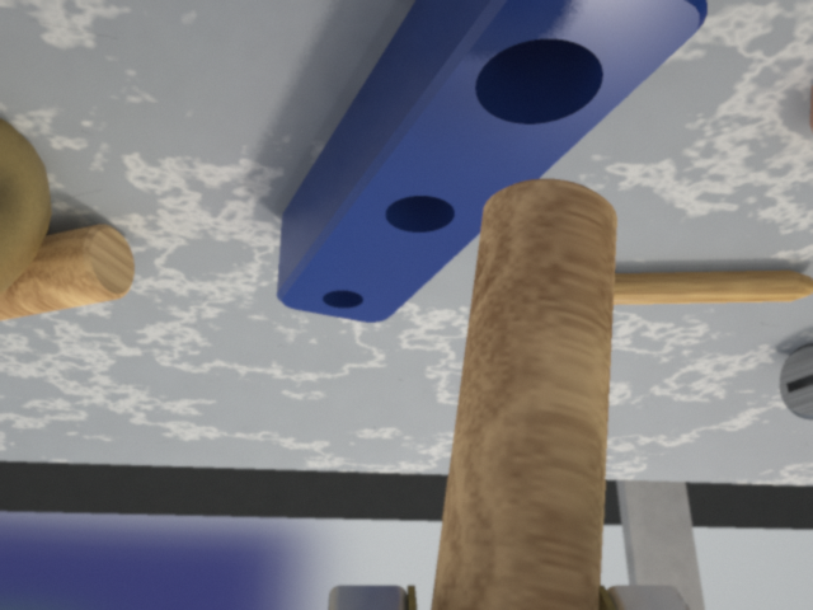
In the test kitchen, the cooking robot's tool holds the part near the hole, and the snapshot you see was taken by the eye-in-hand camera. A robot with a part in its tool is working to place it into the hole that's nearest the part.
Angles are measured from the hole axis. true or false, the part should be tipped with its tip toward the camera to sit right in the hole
true
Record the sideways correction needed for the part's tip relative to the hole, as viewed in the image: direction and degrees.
Left, 9°
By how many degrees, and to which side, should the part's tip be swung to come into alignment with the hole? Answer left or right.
9 degrees, left
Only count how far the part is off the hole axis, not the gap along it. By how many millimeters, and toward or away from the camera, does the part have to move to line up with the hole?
2.6 mm toward the camera.
